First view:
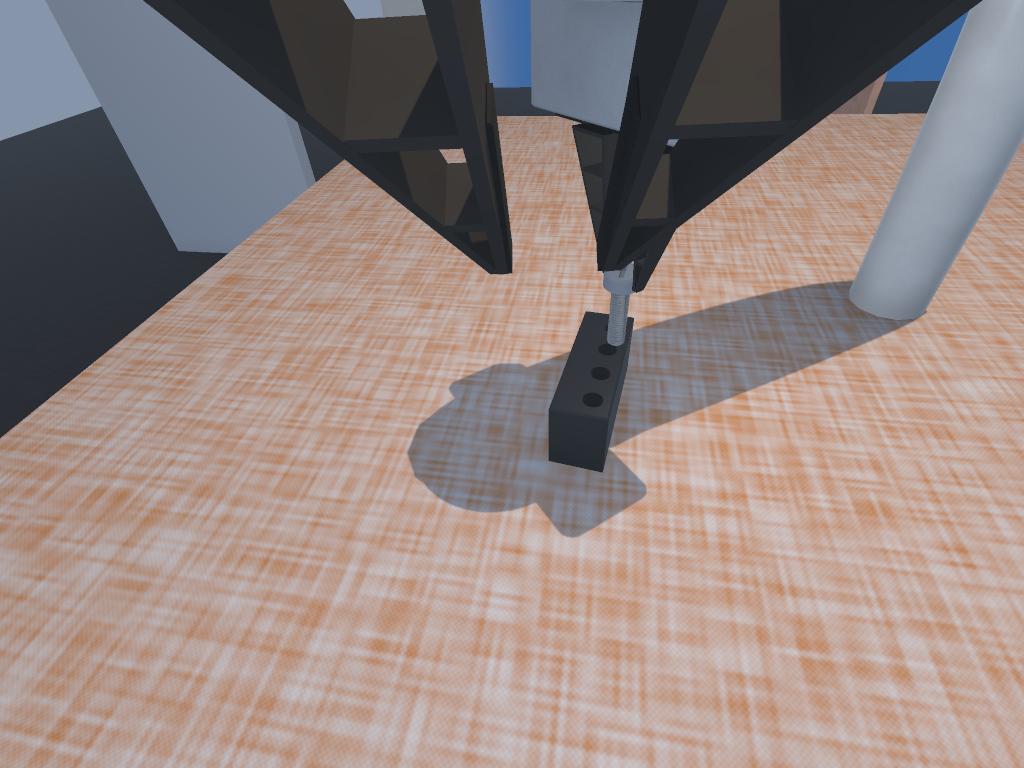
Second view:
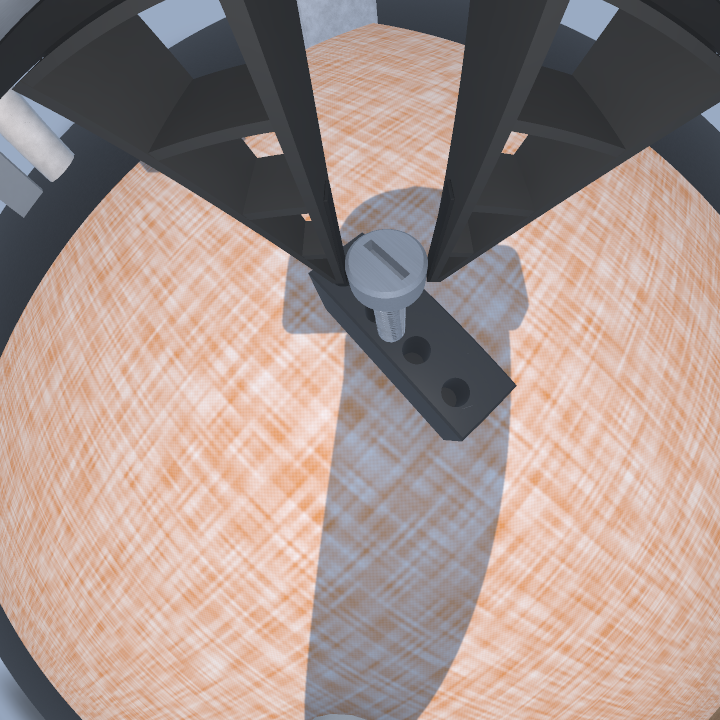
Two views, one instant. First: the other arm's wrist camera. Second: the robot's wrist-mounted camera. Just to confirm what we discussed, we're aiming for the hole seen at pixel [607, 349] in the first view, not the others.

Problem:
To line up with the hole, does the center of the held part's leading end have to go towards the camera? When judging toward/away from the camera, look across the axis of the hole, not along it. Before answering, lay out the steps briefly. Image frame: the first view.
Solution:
The first view: lower end at (615, 340), hole at (607, 349)
The second view: lower end at (391, 329), hole at (416, 350)
Let g be the gap along the axis, d the offset away from the first view's camera, and s the offset to the right in the first view
s ≈ 4.1 mm
In the first view it looks 5.4 mm out along the axis: 0.79 g + 0.61 d - 0.01 s = 5.4
In the second view it looks -10.7 mm across the axis (right is positive): 0.91 d - 0.41 s = -10.7
Solving: g = 14.5 mm, d = -9.9 mm
=> No

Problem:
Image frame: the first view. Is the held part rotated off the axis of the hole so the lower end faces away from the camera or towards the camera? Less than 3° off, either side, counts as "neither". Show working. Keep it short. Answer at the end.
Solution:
If it were straight, the held part would be seen about 53° from end-on
It's seen about 51° from end-on
Its rear end leans 53 - 51 = 2° towards the camera, so its lower end points away from the camera
=> neither
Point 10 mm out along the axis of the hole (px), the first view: (608, 336)
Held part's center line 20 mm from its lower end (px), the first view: (618, 311)
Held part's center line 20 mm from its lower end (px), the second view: (389, 305)
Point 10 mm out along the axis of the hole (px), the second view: (418, 342)
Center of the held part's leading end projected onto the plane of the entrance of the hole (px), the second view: (391, 341)
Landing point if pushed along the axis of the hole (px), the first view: (613, 360)
